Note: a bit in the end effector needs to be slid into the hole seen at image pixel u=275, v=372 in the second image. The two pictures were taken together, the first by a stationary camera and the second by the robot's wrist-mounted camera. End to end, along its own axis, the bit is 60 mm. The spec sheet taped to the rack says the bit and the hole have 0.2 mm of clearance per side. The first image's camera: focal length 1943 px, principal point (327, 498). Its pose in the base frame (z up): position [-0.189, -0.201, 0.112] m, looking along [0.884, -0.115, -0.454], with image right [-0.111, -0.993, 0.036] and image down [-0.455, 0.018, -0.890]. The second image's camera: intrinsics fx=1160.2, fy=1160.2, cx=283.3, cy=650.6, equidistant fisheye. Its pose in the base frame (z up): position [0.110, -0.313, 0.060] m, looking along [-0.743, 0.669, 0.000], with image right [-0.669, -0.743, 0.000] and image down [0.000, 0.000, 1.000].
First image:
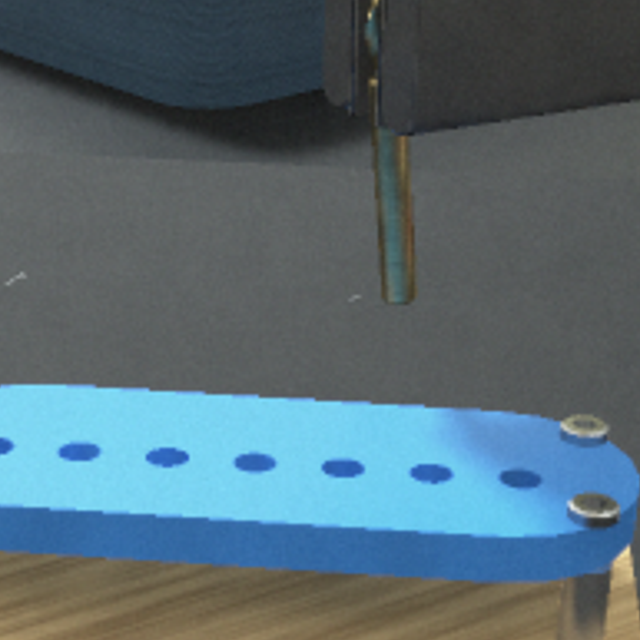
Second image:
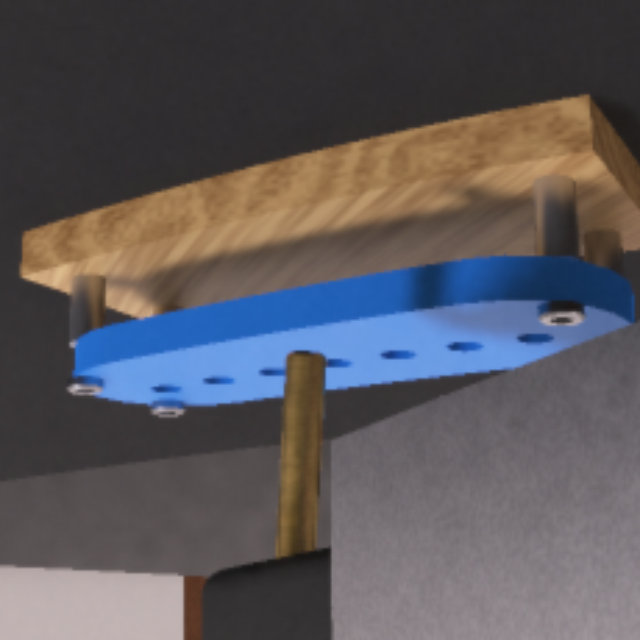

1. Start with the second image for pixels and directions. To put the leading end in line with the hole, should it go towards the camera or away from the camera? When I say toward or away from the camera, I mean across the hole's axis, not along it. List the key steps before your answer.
The second image: leading end at (306, 353), hole at (275, 372)
The first image: leading end at (399, 299), hole at (167, 457)
Let g be the gap along the axis, d the offset away from the second image's camera, and s the offset to the right in the second image
s ≈ 3.6 mm
In the second image it looks -2.0 mm out along the axis: 0.97 g + 0.24 d = -2.0
In the first image it looks 27.2 mm across the axis (right is positive): -0.64 d + 0.77 s = 27.2
Solving: g = 7.4 mm, d = -38.2 mm
Final answer: away

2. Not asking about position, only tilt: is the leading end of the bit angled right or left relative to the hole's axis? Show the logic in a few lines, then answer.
Leading end at (306, 353)
20 mm back along its center line: (296, 547)
If it were straight, that would be at (306, 546)
The difference has a component of 10.7 px left
At about 9.86 px/mm, that's 10.7 / 9.86 = 1.1 mm
Its back end leans asin(1.1 / 20) = 3° that way, so its leading end points right
Final answer: right

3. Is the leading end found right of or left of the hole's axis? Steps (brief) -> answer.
Leading end at (306, 353), hole at (275, 372)
Gap along the axis ≈ 7.4 mm
Pushed straight in, it lands at (306, 285)
Its miss has a component of 30.3 px right
Scale that way ≈ 8.36 px/mm
Offset = 30.3 / 8.36 = 3.6 mm
Final answer: right

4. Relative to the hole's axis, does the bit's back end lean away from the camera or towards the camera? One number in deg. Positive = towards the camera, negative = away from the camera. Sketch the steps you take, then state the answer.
If it were straight, the bit would be seen about 75° from end-on
It's seen about 82° from end-on
Its back end leans 82 - 75 = 7° away from the camera, so its leading end points towards the camera
Final answer: -7

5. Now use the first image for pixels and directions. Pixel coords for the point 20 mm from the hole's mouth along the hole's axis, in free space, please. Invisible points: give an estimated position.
(166, 278)

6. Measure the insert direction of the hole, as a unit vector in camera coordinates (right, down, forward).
[-0.04, 0.89, 0.45]

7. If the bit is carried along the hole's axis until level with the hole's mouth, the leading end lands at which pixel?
(396, 357)

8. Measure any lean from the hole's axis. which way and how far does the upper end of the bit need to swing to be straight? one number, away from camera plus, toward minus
+3°

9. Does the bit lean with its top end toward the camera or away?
toward

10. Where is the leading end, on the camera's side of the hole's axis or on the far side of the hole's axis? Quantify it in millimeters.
far side, 29.0 mm
